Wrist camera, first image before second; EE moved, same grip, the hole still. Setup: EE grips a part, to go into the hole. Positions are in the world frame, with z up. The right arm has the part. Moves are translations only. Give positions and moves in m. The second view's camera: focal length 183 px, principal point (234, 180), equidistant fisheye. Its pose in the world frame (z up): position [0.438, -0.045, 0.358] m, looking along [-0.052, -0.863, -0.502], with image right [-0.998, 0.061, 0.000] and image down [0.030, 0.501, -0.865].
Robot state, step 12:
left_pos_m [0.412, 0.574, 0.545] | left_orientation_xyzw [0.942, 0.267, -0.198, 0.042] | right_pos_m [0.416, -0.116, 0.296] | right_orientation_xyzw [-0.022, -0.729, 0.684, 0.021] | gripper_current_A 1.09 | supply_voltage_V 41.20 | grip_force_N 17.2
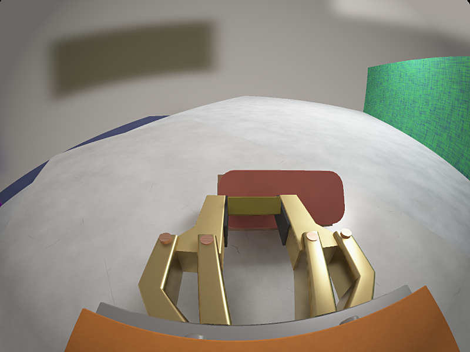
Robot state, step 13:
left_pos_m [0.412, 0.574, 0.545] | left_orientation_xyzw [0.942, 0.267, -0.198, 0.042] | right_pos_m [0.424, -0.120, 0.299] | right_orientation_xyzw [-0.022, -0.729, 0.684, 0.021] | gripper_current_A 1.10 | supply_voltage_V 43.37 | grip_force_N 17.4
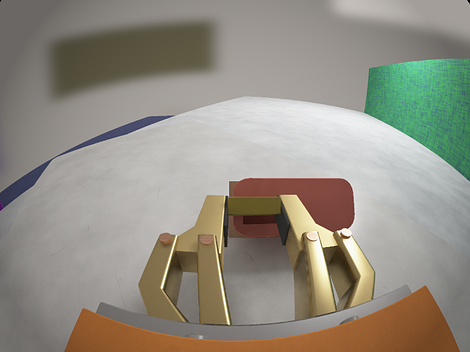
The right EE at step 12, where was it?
[0.416, -0.116, 0.296]
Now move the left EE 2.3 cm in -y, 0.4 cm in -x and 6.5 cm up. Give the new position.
[0.408, 0.551, 0.610]
